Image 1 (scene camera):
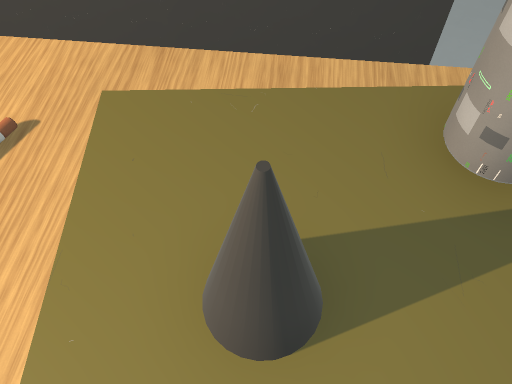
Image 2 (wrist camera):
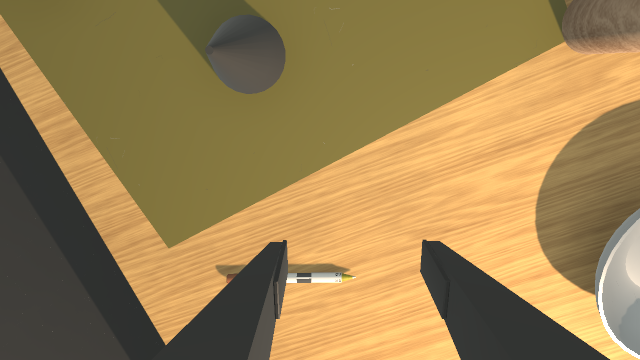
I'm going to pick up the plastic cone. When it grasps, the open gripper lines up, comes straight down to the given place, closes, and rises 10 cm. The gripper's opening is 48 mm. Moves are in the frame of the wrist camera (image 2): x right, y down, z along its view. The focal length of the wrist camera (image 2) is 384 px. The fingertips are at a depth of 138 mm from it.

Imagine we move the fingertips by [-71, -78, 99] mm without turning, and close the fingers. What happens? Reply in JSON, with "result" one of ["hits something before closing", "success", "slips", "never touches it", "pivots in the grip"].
{"result": "never touches it"}
